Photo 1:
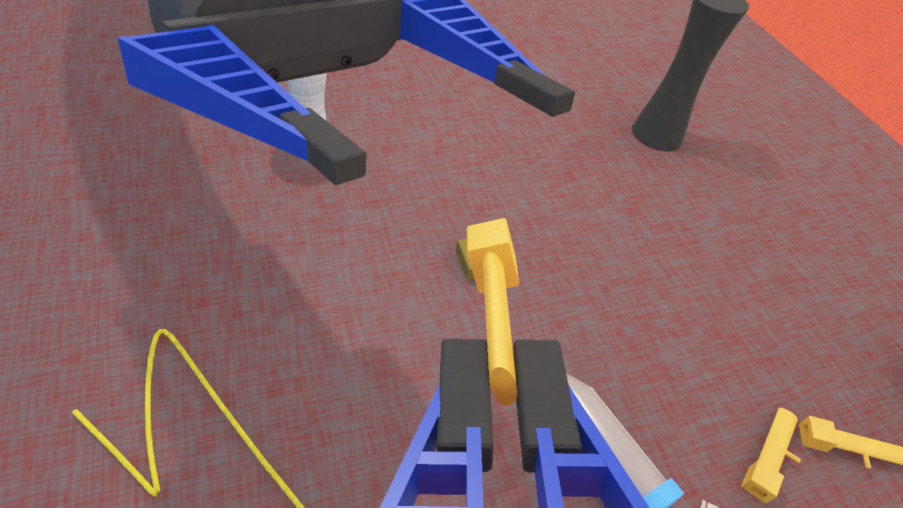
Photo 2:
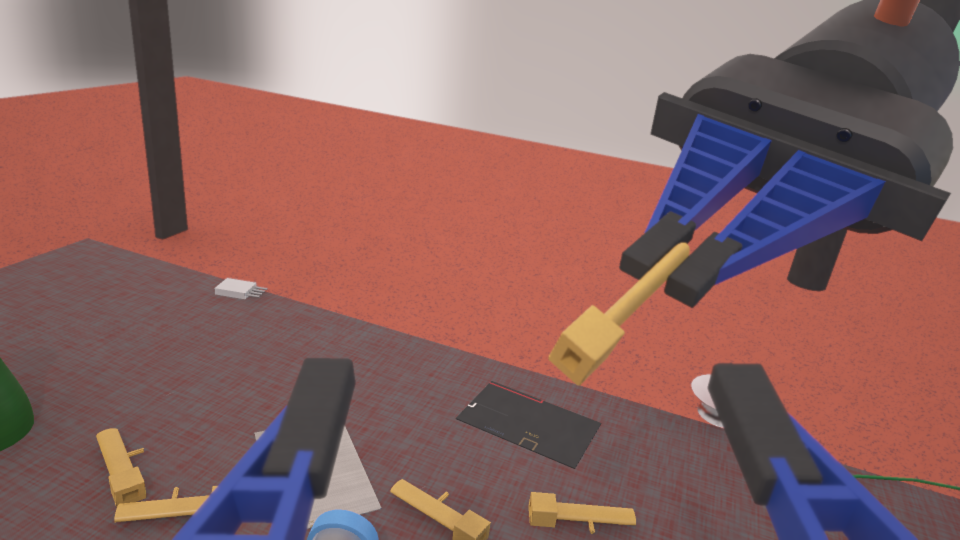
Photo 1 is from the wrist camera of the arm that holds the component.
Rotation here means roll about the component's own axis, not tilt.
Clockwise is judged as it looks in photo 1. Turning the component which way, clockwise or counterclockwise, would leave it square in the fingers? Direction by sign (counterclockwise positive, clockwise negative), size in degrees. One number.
-15

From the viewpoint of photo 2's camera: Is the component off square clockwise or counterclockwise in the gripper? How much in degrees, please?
Clockwise, 15 deg
